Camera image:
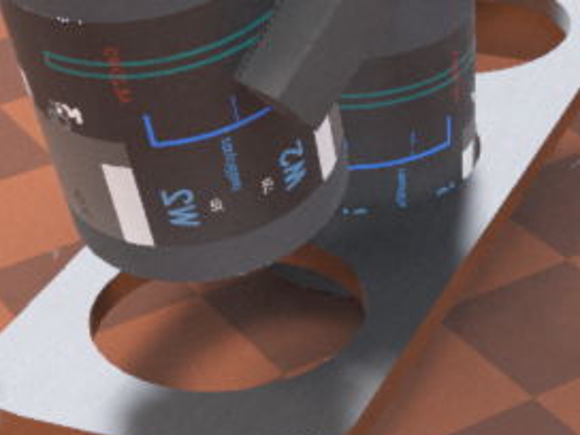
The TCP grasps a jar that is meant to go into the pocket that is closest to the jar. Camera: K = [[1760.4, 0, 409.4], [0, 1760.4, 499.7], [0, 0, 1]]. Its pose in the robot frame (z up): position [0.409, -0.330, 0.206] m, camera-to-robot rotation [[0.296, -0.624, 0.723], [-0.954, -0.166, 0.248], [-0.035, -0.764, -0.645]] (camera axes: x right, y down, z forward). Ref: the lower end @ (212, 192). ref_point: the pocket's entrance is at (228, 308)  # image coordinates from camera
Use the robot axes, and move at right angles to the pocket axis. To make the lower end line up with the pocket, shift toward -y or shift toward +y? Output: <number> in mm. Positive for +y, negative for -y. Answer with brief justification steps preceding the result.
Move to the right ≈ 0.3 mm, along [0.43, -0.90, 0.00]
Move further from the camera ≈ -1.1 mm, along [0.90, 0.43, 0.00]
y: 0.3 × -0.9 + -1.1 × 0.43 = -0.7 mm
Answer: -0.7
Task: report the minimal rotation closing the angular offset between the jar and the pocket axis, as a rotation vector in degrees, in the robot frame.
[1, 12, 0]
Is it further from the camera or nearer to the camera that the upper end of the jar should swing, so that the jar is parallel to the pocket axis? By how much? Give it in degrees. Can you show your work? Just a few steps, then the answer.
If it were straight, the jar would be seen about 60° from end-on
It's seen about 50° from end-on
Its upper end leans 60 - 50 = 10° nearer to the camera, so its lower end points further from the camera
Answer: 10° further
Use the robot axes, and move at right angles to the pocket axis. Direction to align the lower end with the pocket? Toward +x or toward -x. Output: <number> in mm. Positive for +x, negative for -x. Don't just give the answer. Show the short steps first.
Move to the right ≈ 0.3 mm, along [0.43, -0.90, 0.00]
Move further from the camera ≈ -1.1 mm, along [0.90, 0.43, 0.00]
x: 0.3 × 0.43 + -1.1 × 0.9 = -0.9 mm
Answer: -0.9
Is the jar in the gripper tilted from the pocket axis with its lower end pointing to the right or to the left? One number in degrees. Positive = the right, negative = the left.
6
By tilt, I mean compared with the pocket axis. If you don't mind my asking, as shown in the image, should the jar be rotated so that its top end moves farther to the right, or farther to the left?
Its top end should move 6° farther to the right.
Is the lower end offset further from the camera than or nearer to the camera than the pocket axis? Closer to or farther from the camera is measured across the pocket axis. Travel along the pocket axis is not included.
Further
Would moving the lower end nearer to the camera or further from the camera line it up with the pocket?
Nearer
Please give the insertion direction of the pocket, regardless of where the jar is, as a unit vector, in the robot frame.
[0.00, 0.00, -1.00]
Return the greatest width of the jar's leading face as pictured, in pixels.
256
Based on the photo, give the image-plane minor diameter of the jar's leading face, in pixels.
165
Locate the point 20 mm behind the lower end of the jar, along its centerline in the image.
(188, 103)
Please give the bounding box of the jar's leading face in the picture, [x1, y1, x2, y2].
[86, 110, 338, 281]
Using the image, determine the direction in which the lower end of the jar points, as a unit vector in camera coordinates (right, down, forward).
[0.11, 0.63, 0.77]
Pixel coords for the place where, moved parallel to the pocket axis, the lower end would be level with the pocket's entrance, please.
(225, 305)
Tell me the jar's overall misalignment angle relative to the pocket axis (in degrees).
12
